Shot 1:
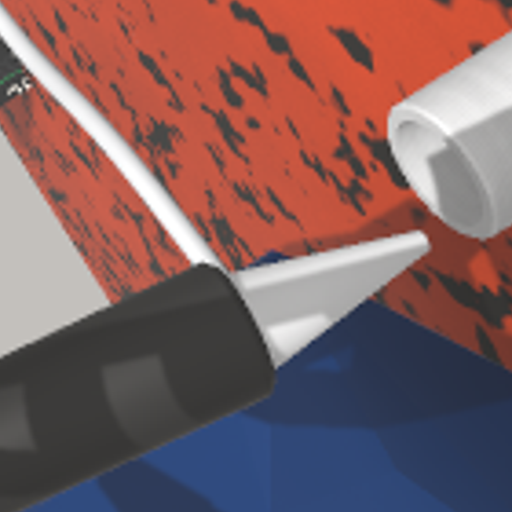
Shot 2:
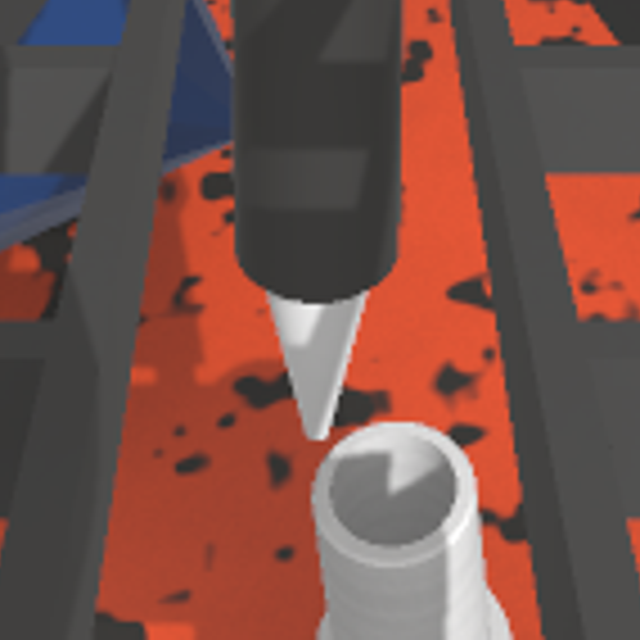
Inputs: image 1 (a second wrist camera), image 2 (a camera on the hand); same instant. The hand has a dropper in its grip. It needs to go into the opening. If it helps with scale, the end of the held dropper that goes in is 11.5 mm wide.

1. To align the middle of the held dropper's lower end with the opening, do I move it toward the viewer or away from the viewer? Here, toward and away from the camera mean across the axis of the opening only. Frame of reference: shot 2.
Toward
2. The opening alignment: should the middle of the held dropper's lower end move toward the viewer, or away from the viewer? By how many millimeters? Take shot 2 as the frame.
5.4 mm toward
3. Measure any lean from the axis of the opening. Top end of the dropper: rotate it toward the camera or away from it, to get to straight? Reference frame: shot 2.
Toward
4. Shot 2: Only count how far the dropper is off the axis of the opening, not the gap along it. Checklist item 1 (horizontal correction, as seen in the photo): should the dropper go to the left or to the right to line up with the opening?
Right
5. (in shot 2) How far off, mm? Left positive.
6.6 mm
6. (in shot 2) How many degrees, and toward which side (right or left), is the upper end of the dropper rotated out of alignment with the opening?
6.6° to the right
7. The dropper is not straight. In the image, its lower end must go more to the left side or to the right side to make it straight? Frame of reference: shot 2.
right
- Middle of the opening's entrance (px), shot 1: (438, 173)
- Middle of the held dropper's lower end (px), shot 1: (423, 240)
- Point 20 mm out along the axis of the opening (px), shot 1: (265, 284)
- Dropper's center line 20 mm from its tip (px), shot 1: (244, 324)
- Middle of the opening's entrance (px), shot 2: (393, 487)
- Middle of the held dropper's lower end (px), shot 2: (317, 431)
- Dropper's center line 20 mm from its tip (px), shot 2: (317, 254)
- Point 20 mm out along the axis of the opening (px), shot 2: (372, 321)
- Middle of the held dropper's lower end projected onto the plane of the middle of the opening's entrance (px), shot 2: (319, 451)
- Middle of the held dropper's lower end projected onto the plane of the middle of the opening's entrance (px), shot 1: (444, 227)
